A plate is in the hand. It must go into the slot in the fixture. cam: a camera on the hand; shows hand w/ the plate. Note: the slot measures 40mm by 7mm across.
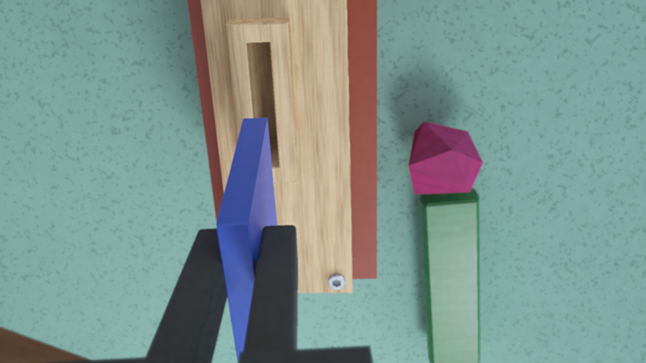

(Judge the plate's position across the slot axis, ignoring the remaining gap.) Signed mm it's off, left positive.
-6.5 mm
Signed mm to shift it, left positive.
6.5 mm
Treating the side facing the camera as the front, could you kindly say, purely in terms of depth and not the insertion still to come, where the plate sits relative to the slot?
Behind it
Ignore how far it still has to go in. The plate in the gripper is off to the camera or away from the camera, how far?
Away from the camera, 13.8 mm.
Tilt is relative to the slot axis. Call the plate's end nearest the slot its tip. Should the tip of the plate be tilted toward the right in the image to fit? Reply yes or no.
yes
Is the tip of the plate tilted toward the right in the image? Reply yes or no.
no
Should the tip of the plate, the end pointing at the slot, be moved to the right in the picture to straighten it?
Yes
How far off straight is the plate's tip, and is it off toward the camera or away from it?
4°, toward the camera
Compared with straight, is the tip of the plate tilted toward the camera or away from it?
The tip is tilted 4° toward the camera.
